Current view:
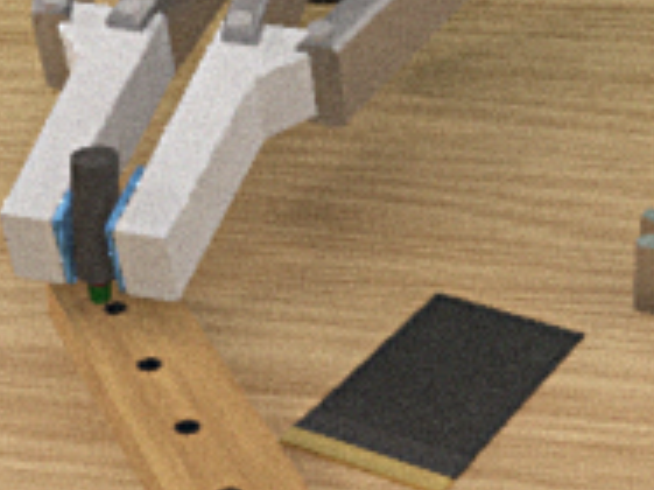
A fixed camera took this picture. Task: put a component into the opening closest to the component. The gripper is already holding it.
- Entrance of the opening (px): [115, 308]
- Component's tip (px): [100, 298]
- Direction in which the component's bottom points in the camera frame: [-0.01, 0.94, 0.34]
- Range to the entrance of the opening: 36.6 cm
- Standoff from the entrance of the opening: 2.3 mm
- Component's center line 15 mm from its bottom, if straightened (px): [96, 218]
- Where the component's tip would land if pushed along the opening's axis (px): [100, 310]

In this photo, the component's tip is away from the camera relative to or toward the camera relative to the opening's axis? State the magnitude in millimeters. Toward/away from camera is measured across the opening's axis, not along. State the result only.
0.5 mm toward
